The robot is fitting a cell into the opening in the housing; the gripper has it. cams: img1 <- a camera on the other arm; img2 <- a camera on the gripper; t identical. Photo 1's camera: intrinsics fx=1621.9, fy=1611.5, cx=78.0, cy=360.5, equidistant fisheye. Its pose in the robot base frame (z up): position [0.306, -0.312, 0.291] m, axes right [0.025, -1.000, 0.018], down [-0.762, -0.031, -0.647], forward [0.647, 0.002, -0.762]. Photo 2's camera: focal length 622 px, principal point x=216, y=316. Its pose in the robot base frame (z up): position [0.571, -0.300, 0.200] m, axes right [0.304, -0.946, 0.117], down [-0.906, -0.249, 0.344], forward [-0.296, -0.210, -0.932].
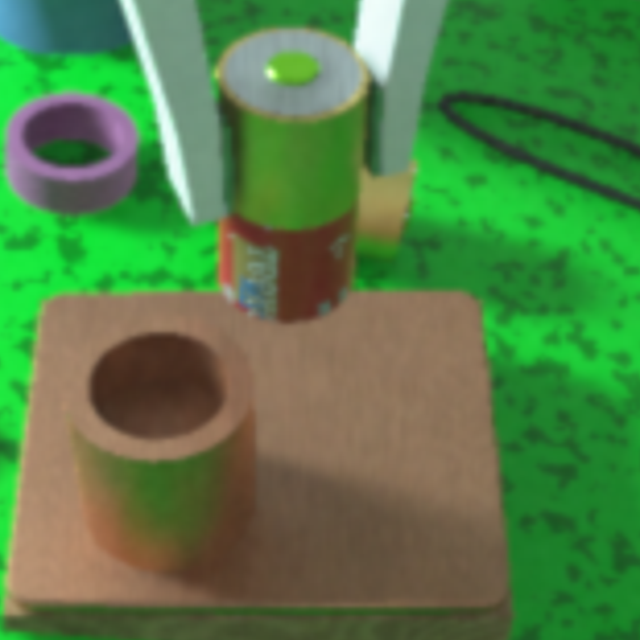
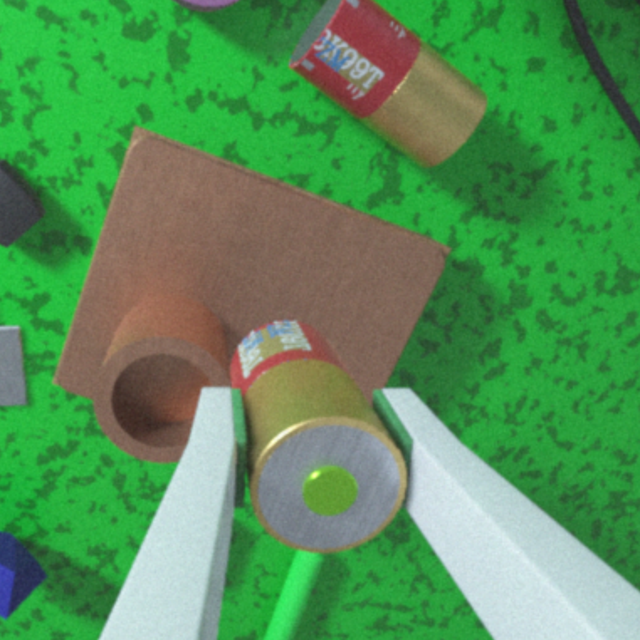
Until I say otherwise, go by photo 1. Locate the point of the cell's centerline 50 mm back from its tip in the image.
x=293, y=71
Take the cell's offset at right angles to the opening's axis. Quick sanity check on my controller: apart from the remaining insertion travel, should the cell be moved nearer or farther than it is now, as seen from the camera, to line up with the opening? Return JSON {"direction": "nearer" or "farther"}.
{"direction": "nearer"}
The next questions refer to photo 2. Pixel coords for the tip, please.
x=284, y=371
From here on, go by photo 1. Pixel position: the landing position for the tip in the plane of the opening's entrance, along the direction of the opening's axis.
x=285, y=300
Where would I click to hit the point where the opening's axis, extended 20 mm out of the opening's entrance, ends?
x=152, y=313
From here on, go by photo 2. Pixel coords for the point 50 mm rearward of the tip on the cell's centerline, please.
x=329, y=488
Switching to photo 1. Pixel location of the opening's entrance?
x=158, y=384
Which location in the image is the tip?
x=285, y=275
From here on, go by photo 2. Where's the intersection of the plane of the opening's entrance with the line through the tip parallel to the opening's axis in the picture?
x=280, y=359
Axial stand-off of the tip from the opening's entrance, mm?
7.2 mm
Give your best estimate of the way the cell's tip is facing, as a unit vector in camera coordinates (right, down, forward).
[-0.04, -0.30, 0.95]
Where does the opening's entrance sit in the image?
x=163, y=402
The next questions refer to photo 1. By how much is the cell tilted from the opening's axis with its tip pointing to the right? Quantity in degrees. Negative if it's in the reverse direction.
-2
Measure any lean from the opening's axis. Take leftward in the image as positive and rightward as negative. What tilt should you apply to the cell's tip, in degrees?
-2°
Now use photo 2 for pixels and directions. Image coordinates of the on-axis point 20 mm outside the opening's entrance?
x=156, y=440
